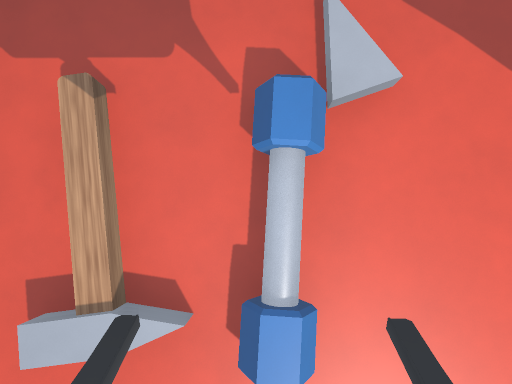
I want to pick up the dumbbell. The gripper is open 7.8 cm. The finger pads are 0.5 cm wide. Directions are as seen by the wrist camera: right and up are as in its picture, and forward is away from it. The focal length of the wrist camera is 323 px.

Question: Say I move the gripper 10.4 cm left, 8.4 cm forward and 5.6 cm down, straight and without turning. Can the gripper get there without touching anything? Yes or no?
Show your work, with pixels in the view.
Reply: Path of the gripper's tip: (262, 321) to (77, 360)
Height above the table: 13.3 cm to 4.7 cm
Nothing is in the way.
Answer: Yes

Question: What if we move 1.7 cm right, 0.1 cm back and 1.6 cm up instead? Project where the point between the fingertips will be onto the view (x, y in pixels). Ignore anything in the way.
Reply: (317, 270)

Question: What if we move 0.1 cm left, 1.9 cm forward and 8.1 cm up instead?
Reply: (257, 84)

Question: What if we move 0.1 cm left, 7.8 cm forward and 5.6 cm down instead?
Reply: (256, 365)

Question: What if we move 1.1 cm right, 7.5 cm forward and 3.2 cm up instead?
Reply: (279, 207)

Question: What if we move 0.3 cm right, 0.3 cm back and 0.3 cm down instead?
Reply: (272, 335)

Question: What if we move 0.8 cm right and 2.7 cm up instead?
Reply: (288, 235)

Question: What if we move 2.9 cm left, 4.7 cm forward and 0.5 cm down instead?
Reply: (197, 291)
